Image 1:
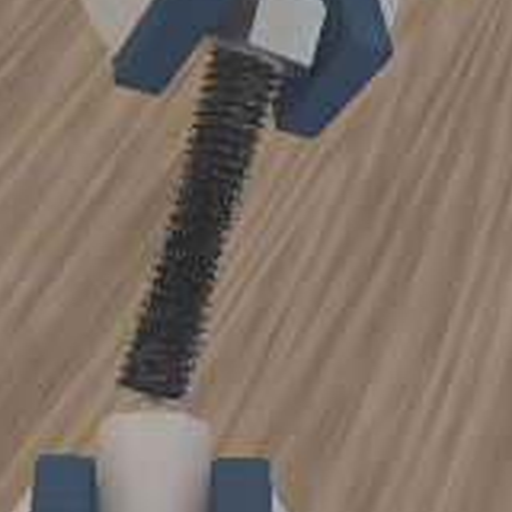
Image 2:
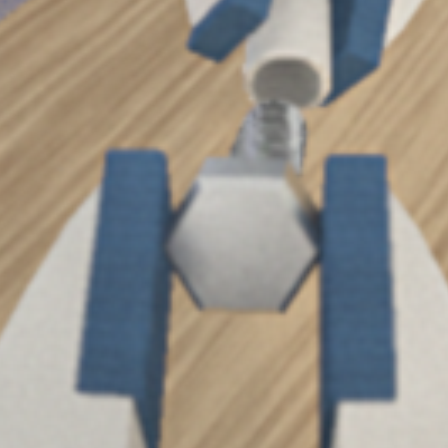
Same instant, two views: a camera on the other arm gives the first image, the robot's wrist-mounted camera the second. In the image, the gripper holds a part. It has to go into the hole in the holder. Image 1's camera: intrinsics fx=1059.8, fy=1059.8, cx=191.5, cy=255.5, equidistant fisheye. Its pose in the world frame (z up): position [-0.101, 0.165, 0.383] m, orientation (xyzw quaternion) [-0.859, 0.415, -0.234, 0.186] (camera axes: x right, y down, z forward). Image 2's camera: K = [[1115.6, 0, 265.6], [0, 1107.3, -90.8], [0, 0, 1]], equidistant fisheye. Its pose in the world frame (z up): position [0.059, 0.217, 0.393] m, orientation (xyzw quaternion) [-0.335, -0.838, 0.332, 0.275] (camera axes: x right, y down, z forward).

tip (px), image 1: (150, 395)
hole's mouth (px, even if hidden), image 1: (154, 424)
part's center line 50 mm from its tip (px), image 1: (260, 11)
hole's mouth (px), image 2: (286, 84)
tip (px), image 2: (274, 130)
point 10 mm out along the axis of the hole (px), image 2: (285, 129)
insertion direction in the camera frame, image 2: [0.04, -0.52, 0.85]
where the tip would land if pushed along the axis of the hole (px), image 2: (275, 107)
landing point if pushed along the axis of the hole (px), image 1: (149, 434)
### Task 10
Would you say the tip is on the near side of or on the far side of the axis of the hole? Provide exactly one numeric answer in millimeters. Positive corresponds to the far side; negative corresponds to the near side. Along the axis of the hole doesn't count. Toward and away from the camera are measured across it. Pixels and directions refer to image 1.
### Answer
5
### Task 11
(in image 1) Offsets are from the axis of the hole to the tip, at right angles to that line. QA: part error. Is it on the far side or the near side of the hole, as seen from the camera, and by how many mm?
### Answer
Far side, 5 mm
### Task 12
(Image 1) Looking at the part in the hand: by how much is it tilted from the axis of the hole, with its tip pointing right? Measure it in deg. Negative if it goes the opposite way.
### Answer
-15
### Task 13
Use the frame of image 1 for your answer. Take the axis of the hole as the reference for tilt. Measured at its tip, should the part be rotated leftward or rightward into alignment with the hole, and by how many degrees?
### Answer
Rightward, 15°
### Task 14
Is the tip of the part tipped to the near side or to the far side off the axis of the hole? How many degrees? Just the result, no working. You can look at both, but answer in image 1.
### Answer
far side, 25°
